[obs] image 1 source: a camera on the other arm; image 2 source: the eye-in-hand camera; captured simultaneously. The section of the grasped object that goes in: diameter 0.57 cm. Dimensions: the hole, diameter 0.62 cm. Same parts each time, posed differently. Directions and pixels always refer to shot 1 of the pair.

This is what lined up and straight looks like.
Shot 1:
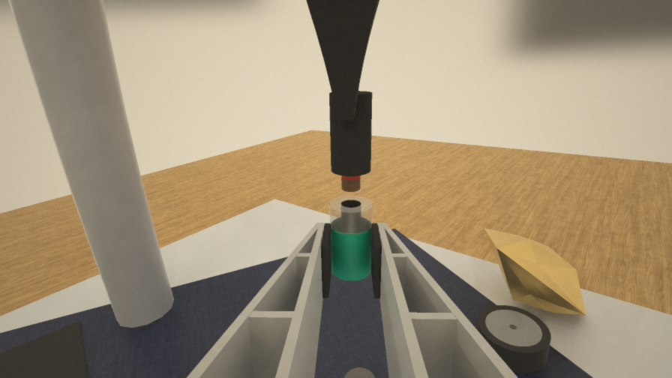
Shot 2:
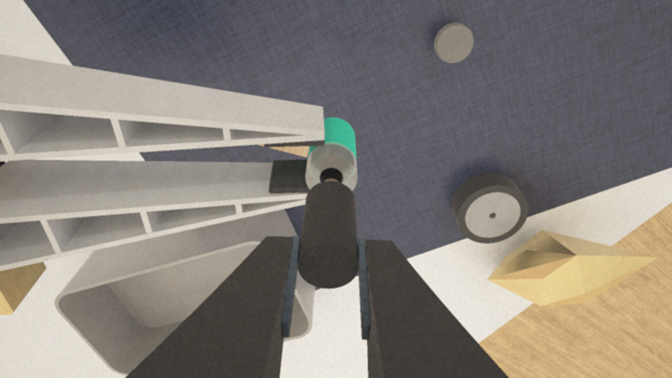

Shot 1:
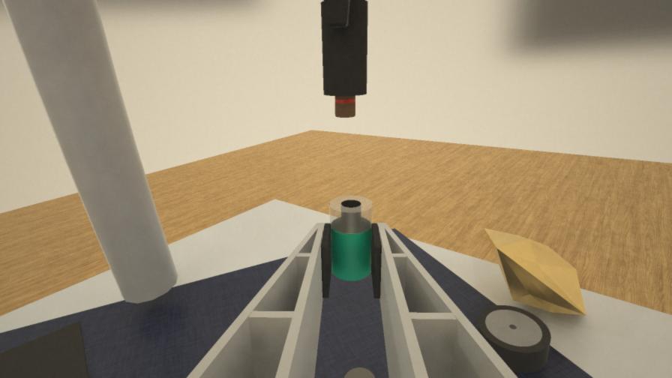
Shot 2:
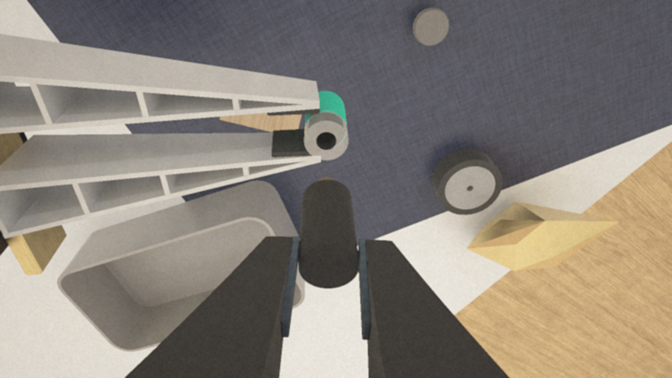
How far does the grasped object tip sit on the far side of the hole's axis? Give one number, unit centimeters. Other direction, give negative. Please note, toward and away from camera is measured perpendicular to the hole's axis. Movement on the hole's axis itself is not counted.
-0.03
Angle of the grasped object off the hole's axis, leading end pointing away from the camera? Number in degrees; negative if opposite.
0
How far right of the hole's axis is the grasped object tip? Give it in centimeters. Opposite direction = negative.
-0.15
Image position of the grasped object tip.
[345, 116]
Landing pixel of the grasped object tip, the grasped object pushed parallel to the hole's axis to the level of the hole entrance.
[346, 204]

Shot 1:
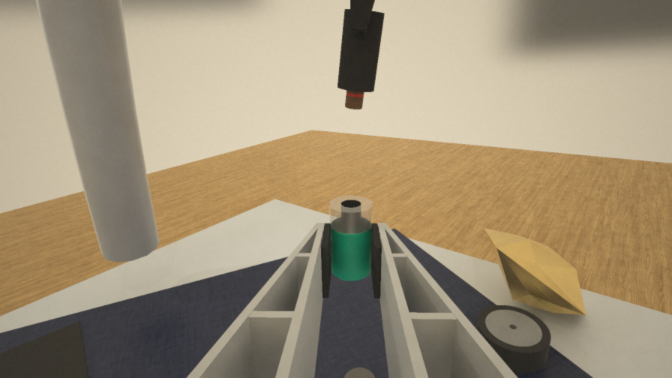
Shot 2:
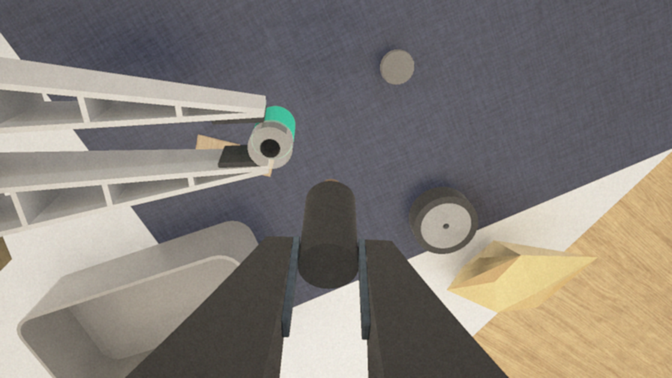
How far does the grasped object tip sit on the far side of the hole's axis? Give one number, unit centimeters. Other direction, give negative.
1.74
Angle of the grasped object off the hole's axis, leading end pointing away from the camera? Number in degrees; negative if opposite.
3
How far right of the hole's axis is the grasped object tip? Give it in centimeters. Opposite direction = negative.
0.08
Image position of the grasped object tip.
[353, 107]
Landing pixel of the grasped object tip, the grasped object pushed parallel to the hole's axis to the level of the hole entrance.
[353, 184]

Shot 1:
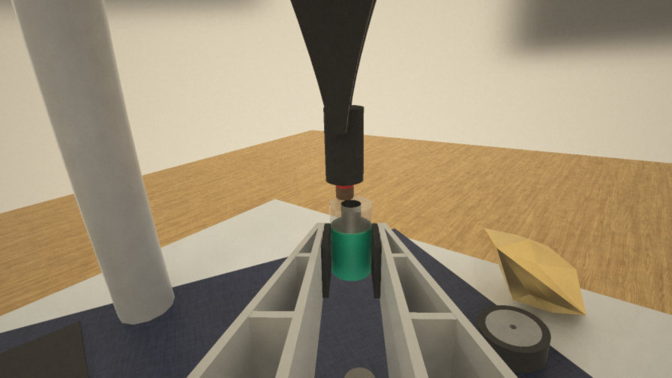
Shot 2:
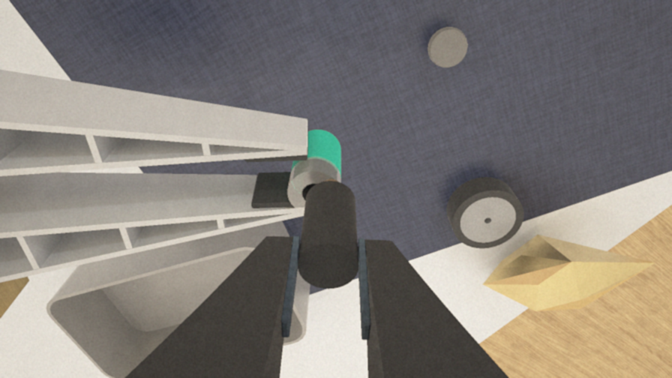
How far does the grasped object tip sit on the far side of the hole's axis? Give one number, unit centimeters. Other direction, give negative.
0.43
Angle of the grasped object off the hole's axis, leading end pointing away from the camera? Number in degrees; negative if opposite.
0
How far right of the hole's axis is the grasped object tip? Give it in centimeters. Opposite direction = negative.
-0.19
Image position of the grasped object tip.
[344, 197]
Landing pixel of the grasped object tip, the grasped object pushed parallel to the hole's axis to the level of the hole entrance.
[344, 198]

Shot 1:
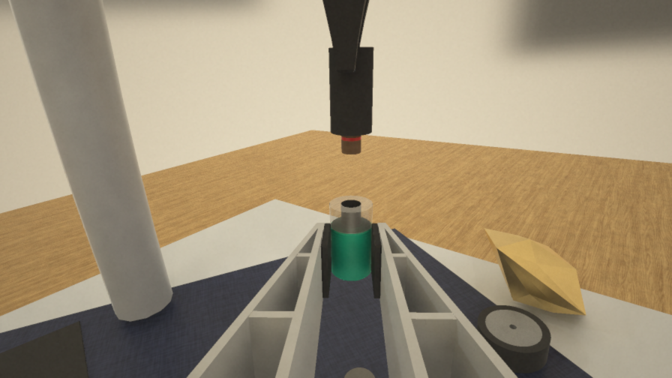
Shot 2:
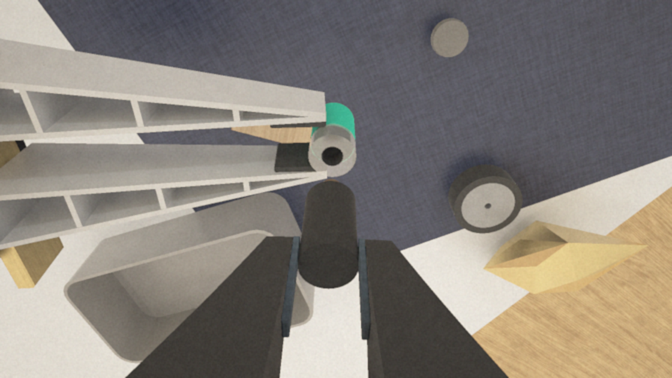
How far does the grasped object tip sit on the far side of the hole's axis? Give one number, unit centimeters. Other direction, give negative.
0.00
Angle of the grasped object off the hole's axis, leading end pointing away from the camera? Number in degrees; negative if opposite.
0
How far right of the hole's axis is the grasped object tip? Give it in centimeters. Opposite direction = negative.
0.01
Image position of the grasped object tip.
[351, 152]
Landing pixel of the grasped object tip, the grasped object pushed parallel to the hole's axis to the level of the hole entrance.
[351, 203]
